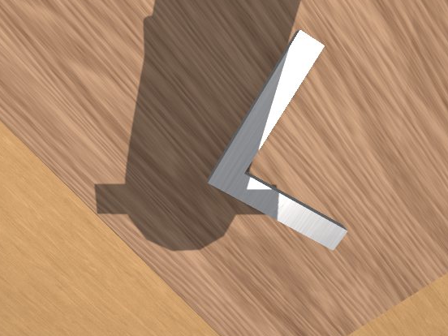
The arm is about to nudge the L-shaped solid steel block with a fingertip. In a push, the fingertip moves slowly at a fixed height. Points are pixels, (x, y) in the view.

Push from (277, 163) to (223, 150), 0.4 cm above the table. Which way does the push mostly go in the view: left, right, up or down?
left

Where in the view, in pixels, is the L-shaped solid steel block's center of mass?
(274, 160)

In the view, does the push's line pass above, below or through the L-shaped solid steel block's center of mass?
Through it

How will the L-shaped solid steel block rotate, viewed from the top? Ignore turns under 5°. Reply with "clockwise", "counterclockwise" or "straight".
straight
